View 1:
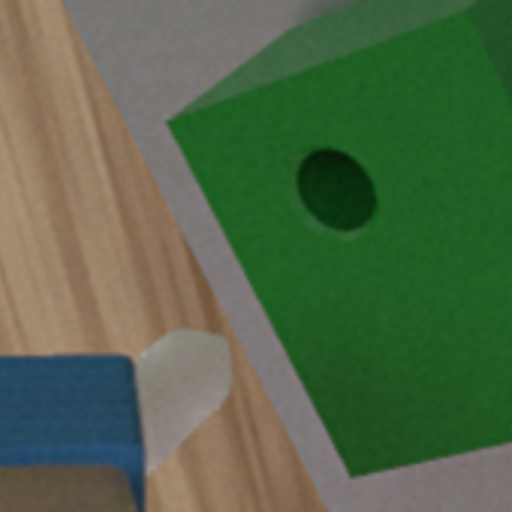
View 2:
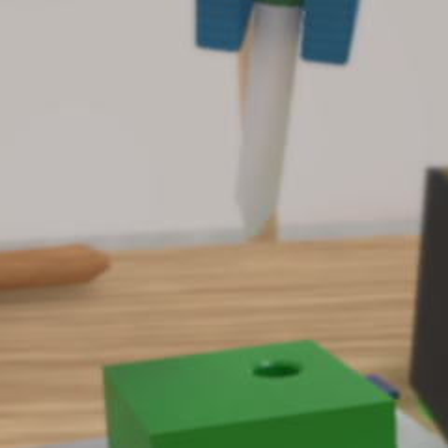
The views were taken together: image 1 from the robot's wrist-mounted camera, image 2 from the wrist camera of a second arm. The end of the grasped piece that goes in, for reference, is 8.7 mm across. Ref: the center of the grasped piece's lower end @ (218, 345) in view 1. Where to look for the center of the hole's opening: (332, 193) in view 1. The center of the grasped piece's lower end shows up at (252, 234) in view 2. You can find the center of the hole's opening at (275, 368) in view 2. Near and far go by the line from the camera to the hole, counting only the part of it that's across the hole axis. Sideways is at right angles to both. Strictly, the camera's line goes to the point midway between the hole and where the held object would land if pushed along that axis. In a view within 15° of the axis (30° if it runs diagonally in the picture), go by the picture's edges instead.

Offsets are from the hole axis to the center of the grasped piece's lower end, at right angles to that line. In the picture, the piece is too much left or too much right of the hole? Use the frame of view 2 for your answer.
Too much left
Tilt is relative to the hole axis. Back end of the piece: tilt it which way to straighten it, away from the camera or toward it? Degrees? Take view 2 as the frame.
Away from the camera, 11.9°
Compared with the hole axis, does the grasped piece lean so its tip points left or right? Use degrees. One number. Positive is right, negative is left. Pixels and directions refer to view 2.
-8.8
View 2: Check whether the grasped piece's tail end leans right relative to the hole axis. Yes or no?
Yes
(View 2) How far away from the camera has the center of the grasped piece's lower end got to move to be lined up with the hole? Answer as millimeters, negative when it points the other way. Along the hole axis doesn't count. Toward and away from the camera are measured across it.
2.4
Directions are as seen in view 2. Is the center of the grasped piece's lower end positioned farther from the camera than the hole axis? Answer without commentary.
No
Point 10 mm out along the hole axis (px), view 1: (286, 233)
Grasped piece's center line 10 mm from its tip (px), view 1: (181, 379)
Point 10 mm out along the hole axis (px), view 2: (273, 321)
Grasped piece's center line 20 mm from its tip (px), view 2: (263, 140)
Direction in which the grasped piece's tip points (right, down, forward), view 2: [-0.05, 0.93, 0.37]
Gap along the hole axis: 28.8 mm
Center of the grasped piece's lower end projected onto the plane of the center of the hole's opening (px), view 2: (259, 372)
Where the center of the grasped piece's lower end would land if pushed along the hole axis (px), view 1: (355, 222)
